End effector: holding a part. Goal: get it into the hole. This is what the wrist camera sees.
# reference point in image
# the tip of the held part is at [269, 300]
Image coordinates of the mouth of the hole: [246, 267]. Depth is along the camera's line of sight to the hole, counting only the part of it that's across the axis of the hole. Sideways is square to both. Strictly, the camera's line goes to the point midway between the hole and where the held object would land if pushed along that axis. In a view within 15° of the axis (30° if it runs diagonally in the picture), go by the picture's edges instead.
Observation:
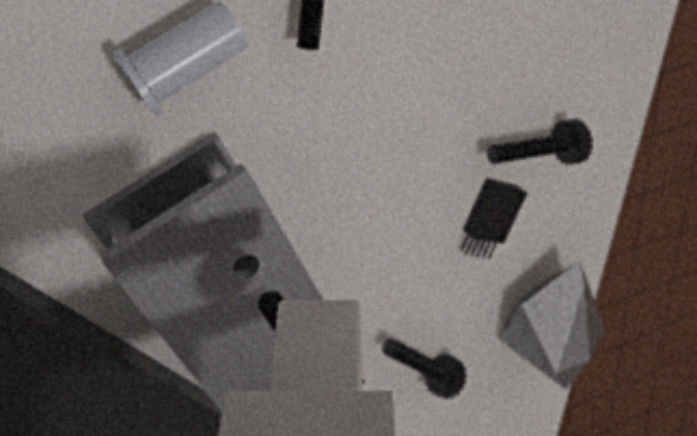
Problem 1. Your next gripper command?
It's lined up and straight, so push it straight in.
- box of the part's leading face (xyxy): [257, 289, 281, 311]
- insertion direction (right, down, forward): [-0.45, -0.40, 0.80]
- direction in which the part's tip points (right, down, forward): [-0.45, -0.41, 0.79]
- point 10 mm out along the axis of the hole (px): [261, 289]
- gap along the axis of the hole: 15.3 mm
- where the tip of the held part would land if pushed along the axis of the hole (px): [245, 266]
